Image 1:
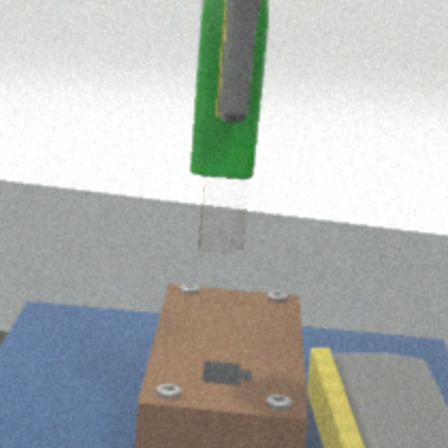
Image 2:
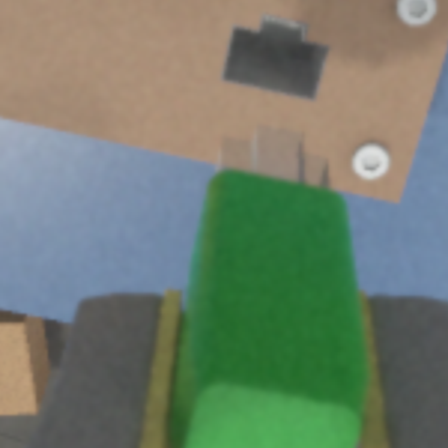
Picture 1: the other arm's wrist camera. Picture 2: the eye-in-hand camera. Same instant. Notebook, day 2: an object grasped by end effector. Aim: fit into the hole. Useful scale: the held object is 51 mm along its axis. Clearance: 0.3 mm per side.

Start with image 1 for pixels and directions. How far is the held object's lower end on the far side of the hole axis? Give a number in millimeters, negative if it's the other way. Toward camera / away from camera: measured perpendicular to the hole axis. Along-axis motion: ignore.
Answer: 0.0

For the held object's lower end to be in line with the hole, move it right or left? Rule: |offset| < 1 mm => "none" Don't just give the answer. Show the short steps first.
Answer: Tip at [215, 244], hole at [221, 372]
Gap along the axis ≈ 27.2 mm
Pushed straight in, it lands at [204, 371]
Its miss has a component of 17.0 px left
Scale that way ≈ 4.88 px/mm
Offset = 17.0 / 4.88 = 3.5 mm
Answer: Right
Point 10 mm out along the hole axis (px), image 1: [225, 327]
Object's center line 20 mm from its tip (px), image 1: [224, 146]
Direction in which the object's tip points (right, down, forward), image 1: [-0.04, 0.95, 0.30]
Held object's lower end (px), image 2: [268, 172]
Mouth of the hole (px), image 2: [274, 63]
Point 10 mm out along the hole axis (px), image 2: [274, 90]
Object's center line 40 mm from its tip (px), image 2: [267, 370]
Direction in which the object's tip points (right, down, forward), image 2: [0.02, -0.45, 0.89]
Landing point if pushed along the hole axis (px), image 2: [268, 88]
